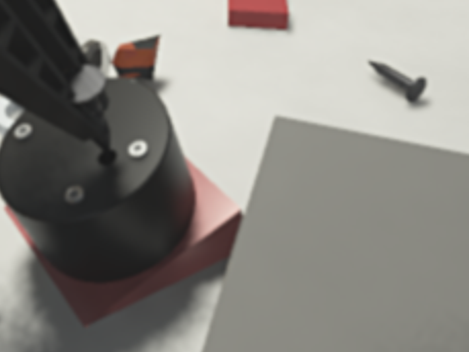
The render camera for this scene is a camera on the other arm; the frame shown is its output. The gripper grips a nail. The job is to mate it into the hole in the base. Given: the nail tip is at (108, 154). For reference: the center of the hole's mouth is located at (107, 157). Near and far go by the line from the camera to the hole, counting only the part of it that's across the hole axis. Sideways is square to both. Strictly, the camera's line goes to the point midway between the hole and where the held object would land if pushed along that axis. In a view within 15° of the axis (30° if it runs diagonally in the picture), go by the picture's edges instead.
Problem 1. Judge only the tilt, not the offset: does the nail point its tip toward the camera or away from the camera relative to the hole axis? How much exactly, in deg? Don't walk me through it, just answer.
Away, 1.9°

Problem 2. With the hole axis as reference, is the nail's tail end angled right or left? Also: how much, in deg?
Right, 3.6°

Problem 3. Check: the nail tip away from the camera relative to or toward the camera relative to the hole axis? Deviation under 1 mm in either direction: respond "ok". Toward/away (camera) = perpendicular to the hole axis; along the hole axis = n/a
ok
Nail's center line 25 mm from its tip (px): (84, 92)
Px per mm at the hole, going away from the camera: 2.6
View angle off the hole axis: 43.9°
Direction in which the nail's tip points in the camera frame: [0.20, 0.64, 0.75]
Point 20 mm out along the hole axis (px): (83, 109)
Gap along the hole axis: 1.1 mm
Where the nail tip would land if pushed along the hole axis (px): (109, 157)
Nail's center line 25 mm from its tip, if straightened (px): (77, 93)
